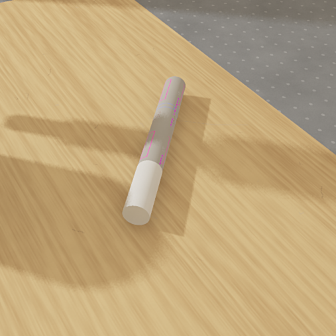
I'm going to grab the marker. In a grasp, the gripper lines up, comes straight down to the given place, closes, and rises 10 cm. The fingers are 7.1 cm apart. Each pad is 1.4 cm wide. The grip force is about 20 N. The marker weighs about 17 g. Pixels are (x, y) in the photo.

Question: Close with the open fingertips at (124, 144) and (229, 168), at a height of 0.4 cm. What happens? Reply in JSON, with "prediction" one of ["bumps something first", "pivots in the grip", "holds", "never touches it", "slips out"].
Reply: {"prediction": "holds"}
